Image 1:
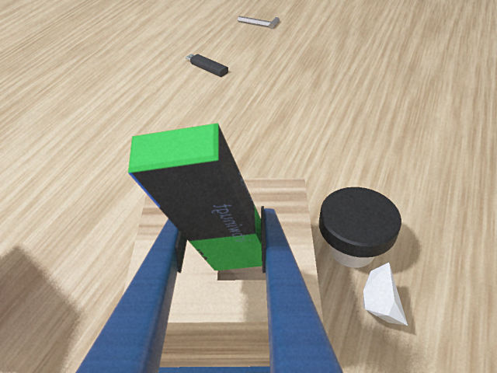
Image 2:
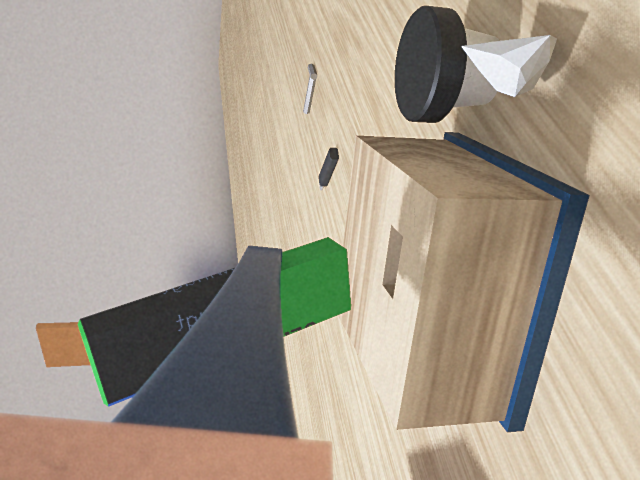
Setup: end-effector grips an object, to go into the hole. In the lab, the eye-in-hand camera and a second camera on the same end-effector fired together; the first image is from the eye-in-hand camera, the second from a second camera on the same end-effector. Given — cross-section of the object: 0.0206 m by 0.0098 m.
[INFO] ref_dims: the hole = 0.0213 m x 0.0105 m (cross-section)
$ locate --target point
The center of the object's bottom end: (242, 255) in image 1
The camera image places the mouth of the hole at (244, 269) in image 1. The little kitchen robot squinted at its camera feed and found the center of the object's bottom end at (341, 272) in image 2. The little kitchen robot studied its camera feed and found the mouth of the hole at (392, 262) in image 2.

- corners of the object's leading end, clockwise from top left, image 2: (332, 239), (347, 249), (351, 305), (337, 294)
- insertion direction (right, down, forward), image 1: [0.01, 0.71, 0.70]
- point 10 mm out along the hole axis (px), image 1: (243, 253)
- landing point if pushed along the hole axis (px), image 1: (244, 284)
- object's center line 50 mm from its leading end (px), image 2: (178, 332)
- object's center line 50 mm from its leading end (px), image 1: (201, 191)
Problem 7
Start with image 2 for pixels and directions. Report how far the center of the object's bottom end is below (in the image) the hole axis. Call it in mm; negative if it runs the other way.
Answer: 3.1
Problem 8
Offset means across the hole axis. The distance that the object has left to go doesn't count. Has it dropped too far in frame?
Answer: Yes
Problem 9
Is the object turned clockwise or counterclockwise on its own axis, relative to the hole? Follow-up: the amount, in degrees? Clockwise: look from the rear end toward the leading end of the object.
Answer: 0°
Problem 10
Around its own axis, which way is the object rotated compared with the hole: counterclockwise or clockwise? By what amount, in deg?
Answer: 0°
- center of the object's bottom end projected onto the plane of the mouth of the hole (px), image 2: (400, 272)
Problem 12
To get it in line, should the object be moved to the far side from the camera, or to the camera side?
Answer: To the far side from the camera, 6.4 mm.
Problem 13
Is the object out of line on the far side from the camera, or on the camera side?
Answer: On the camera side, 6.4 mm.
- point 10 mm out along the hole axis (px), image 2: (361, 262)
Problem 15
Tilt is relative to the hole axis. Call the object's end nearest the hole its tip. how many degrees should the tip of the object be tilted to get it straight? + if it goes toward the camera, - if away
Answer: +11°
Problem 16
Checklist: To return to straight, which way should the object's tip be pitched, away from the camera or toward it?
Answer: The tip should be pitched 11° toward the camera.
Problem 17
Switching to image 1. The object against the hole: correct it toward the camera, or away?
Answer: away
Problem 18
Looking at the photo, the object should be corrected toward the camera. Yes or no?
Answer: No
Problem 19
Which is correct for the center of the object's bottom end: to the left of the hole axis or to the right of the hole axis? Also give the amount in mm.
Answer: left, 0.3 mm
